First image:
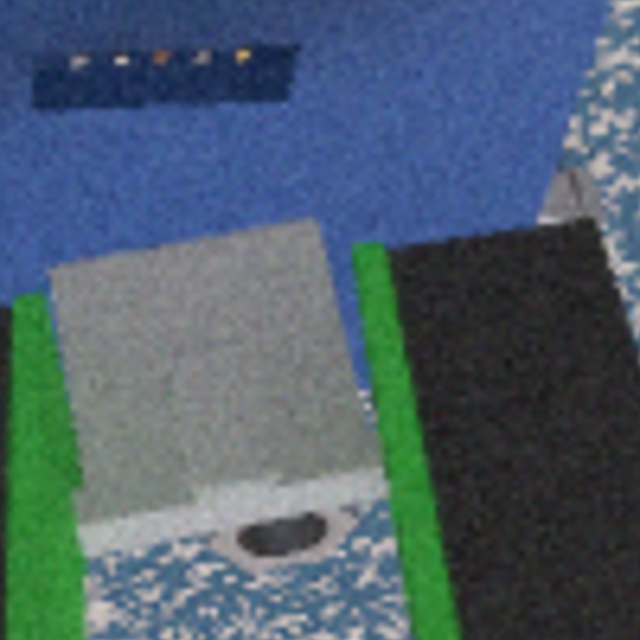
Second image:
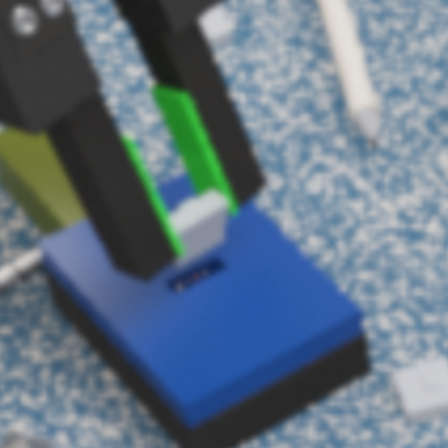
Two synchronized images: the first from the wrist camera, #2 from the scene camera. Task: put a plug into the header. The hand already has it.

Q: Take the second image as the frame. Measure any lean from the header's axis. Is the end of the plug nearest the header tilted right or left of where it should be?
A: left

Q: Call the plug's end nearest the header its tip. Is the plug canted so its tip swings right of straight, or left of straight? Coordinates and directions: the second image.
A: Left

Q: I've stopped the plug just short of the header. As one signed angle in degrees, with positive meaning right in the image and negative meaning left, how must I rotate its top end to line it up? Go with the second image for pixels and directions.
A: -8°

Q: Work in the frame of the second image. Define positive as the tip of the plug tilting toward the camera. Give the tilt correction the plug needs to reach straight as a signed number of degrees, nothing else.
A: 7

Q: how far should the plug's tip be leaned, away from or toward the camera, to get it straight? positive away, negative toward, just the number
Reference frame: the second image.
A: -7°

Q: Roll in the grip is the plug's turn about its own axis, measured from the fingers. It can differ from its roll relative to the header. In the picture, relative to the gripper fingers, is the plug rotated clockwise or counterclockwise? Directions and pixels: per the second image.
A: It's rotated clockwise.

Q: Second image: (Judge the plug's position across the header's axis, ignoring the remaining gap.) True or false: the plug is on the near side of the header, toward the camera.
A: True

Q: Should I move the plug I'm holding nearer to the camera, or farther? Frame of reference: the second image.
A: I should move it farther.

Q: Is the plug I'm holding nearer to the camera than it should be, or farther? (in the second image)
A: It's nearer than it should be.

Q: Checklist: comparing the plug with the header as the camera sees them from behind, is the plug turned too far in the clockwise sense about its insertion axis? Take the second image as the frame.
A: No

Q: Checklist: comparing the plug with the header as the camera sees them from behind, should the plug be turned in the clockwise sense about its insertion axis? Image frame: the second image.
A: Yes

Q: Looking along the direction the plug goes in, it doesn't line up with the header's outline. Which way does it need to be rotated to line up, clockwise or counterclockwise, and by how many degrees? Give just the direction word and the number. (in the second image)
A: clockwise 8

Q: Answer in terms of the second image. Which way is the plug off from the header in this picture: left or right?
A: right
